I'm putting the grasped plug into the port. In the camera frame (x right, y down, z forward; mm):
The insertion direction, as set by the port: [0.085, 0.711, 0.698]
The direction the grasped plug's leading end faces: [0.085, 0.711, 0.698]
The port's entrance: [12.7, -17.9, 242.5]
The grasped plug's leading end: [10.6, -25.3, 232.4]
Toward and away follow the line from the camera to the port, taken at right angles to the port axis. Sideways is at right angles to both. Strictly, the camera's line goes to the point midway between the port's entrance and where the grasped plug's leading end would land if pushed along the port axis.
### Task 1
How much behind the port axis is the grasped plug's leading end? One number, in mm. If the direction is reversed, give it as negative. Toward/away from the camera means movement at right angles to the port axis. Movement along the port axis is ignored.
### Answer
-2.1
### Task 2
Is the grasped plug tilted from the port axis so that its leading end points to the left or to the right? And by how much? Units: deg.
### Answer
0°
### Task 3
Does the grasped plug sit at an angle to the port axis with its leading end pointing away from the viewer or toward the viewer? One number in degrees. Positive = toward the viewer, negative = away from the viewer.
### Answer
0
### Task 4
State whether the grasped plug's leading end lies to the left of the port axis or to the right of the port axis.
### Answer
left
